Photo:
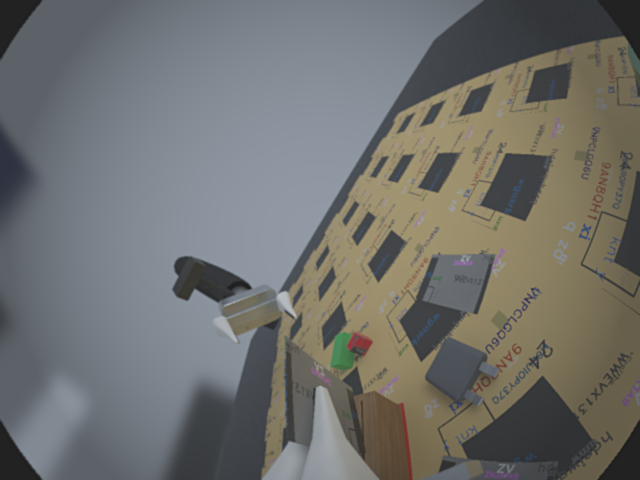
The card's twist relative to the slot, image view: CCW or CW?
CCW
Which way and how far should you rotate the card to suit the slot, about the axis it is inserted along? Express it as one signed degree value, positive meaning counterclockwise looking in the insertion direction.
-8°
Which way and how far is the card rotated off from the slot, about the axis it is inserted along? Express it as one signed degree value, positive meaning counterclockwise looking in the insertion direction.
+8°
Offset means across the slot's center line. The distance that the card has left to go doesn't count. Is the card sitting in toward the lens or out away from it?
out
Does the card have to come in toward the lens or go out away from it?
in
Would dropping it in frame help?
Yes
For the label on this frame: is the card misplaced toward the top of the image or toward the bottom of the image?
Top
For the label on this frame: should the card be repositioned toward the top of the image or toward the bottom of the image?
Bottom
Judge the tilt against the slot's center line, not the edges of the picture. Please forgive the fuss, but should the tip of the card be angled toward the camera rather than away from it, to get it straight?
Yes
